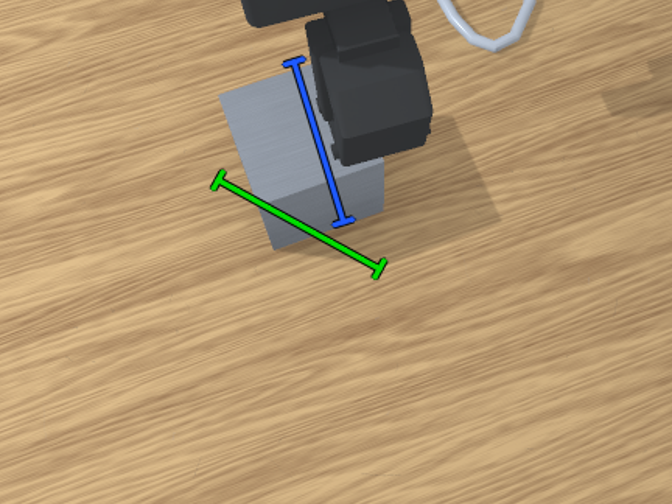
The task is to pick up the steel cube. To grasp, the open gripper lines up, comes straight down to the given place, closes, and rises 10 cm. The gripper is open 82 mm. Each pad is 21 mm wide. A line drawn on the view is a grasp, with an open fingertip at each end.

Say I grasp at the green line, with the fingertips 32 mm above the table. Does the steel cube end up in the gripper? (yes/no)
no
